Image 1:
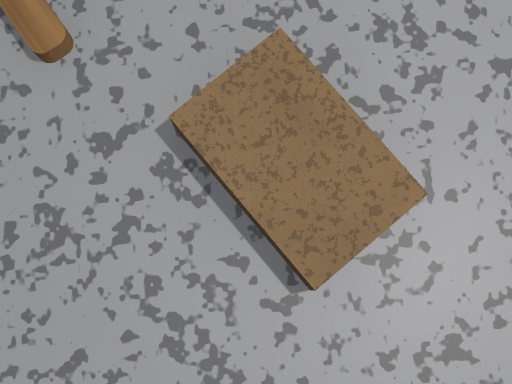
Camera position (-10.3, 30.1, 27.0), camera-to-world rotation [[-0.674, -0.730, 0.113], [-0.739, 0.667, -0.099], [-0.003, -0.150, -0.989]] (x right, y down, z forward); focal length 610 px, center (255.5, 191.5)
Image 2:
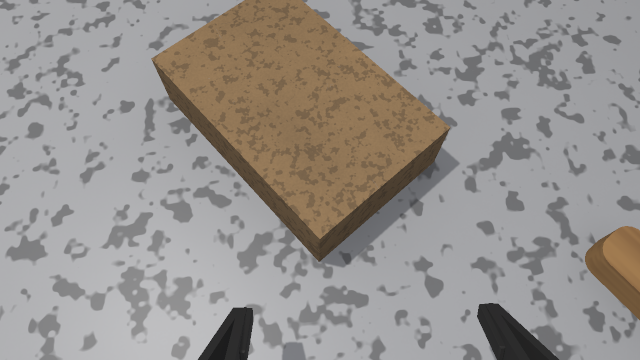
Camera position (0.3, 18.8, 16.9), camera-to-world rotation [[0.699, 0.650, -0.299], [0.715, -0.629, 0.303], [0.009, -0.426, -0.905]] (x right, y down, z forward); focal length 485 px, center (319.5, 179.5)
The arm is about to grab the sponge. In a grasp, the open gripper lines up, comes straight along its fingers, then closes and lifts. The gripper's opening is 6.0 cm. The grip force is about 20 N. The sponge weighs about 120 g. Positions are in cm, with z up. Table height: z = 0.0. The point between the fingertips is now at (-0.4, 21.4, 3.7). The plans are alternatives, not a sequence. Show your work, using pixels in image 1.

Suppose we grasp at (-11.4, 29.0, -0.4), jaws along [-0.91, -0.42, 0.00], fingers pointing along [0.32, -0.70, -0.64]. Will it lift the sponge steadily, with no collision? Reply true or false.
Open fingertips: (230, 259) and (355, 313)
Their height above the table: -0.4 cm
Way in: a finger hits the table at (358, 332).
Answer: false

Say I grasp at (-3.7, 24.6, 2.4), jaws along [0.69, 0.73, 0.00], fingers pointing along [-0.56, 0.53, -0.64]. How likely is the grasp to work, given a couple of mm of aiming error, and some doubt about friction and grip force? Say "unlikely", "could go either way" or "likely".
Open fingertips: (177, 79) and (320, 81)
Their height above the table: 2.4 cm
Way in: a finger hits the sponge at (321, 74).
Answer: unlikely
